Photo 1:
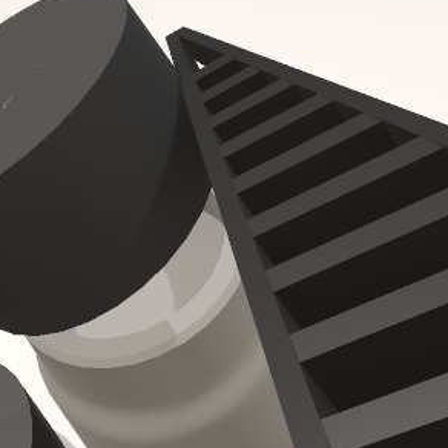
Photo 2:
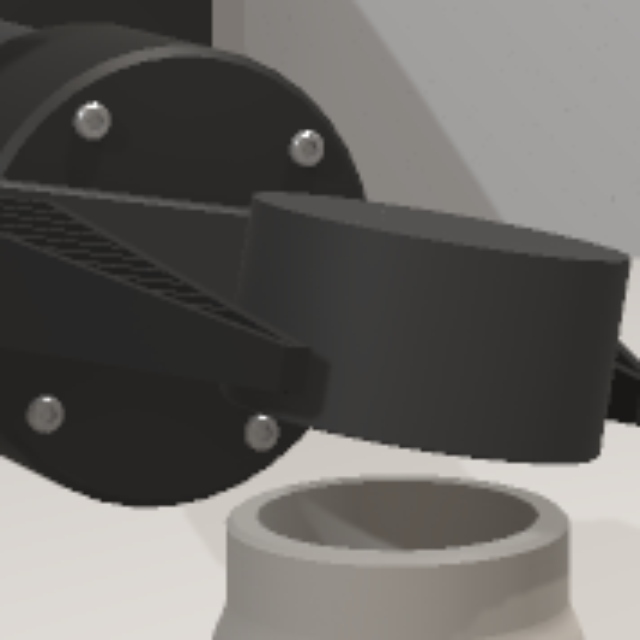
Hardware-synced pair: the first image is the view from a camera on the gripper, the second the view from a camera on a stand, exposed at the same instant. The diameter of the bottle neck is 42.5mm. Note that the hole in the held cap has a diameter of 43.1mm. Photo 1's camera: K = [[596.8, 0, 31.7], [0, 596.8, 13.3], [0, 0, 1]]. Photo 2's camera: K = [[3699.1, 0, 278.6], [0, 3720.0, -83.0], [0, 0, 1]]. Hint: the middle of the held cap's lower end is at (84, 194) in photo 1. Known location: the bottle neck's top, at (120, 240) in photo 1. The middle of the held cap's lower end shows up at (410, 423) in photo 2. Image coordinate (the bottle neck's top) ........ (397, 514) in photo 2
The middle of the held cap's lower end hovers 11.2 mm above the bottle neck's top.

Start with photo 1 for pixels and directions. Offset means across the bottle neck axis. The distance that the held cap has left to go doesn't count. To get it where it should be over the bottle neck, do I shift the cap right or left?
right

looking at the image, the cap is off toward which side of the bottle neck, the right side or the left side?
the left side

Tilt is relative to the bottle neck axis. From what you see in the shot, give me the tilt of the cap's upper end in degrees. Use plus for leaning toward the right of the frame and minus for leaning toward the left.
-10°

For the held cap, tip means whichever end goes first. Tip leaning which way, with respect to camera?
Toward the camera.

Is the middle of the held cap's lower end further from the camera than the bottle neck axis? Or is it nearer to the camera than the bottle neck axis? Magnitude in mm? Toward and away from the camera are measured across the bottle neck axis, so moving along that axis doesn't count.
0.7 mm further
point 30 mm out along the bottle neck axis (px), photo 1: (45, 100)
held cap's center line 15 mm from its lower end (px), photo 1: (29, 130)
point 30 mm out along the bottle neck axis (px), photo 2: (395, 272)
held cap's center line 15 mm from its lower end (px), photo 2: (429, 302)
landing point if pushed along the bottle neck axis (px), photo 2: (410, 512)
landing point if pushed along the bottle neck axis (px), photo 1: (110, 242)

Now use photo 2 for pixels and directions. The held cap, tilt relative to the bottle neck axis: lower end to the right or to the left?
left

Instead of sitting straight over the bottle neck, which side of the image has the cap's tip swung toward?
Left
